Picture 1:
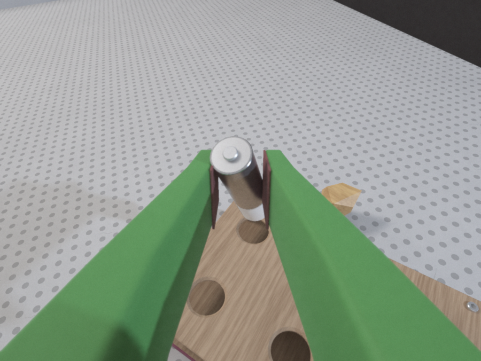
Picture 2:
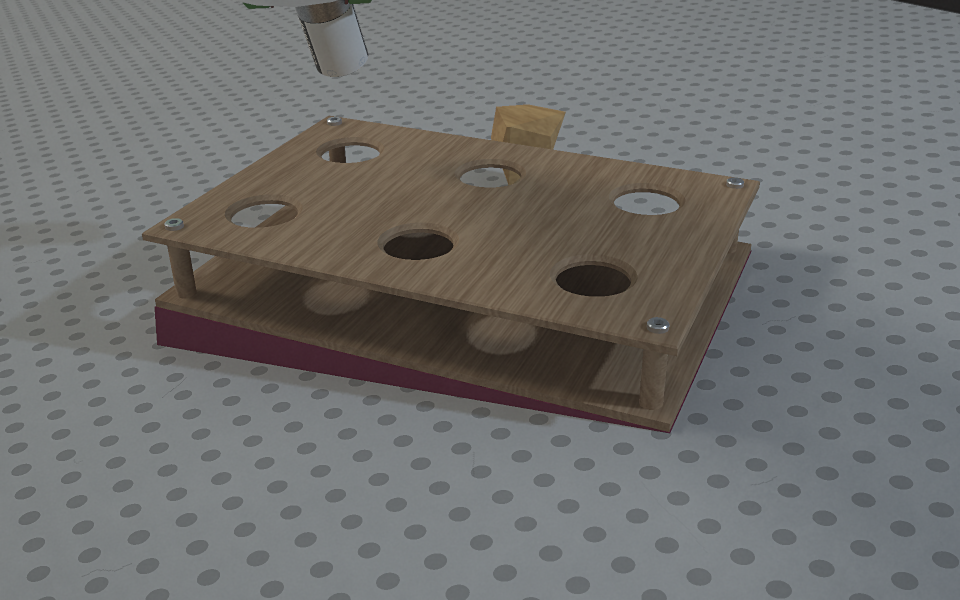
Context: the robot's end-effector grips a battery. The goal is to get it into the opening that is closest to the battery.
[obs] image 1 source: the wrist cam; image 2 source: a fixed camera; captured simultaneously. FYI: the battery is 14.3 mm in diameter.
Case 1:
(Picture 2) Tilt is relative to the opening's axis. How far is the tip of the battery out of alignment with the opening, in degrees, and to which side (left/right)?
12 degrees, right

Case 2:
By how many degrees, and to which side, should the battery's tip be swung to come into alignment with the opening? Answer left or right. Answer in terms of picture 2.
12 degrees, left

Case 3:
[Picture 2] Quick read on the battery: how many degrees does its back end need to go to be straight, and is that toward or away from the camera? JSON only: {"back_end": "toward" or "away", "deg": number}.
{"back_end": "away", "deg": 17}

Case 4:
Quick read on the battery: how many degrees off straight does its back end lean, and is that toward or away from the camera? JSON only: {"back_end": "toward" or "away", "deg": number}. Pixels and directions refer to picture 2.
{"back_end": "toward", "deg": 17}

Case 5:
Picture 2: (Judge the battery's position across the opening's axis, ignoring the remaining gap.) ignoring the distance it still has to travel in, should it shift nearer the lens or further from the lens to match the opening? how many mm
further from the lens, 5.0 mm

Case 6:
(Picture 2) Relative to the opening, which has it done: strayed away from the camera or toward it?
toward

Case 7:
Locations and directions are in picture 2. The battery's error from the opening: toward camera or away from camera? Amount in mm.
Toward camera, 5.0 mm.
